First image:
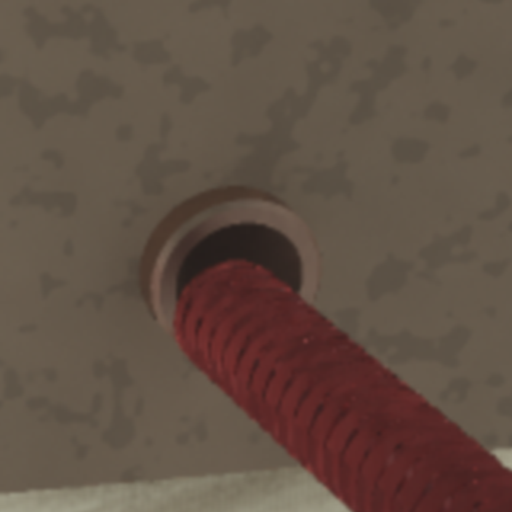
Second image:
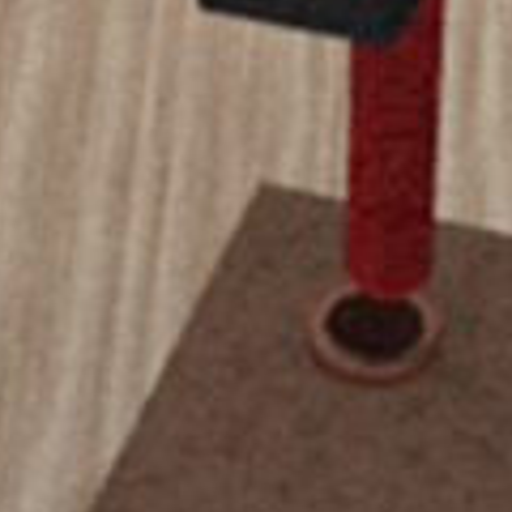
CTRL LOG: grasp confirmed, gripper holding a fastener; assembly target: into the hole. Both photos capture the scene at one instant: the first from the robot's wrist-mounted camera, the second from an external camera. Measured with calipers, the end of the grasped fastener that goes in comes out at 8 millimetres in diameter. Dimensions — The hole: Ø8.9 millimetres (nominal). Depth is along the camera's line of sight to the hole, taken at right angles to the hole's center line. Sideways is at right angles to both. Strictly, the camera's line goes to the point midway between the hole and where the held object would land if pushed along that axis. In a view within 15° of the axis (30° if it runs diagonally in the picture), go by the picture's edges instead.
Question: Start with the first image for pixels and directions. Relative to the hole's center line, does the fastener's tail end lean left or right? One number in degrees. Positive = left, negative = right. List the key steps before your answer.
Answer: Tip at [225, 312]
20 mm back along its center line: [409, 473]
If it were straight, that would be at [380, 489]
The difference has a component of 32.4 px right
At about 17.7 px/mm, that's 32.4 / 17.7 = 1.8 mm
Its tail end leans asin(1.8 / 20) = 5° that way, so its tip points left
So: -5
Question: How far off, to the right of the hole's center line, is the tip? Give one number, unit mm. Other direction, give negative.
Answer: -2.0
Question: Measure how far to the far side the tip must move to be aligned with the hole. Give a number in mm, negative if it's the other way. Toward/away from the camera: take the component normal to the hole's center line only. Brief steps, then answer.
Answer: The first image: tip at [225, 312], hole at [239, 282]
The second image: tip at [388, 268], hole at [375, 323]
Let g be the gap along the axis, d the offset away from the first image's camera, and s the offset to the right in the first image
s ≈ -2.0 mm
In the first image it looks 0.9 mm out along the axis: 0.61 g + 0.79 d + 0.01 s = 0.9
In the second image it looks 4.8 mm out along the axis: 0.73 g - 0.26 d - 0.63 s = 4.8
Solving: g = 4.1 mm, d = -2.0 mm
So: 2.0
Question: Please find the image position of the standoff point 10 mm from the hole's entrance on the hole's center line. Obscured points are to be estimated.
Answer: [309, 359]
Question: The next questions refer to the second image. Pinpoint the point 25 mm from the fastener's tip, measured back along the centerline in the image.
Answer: [395, 63]
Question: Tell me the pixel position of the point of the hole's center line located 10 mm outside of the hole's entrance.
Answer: [376, 238]
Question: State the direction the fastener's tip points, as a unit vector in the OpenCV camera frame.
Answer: [-0.06, 0.67, 0.74]
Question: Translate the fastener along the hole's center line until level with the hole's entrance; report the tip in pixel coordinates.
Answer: [387, 303]
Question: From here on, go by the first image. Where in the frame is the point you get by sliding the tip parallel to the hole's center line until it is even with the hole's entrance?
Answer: [198, 281]
